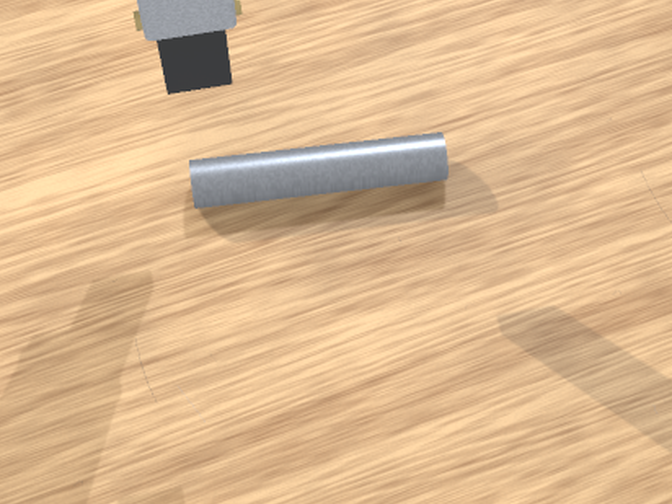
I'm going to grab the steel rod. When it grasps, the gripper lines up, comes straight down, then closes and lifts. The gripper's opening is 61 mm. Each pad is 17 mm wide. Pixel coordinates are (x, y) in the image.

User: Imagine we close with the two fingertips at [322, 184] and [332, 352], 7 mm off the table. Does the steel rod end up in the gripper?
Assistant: No.
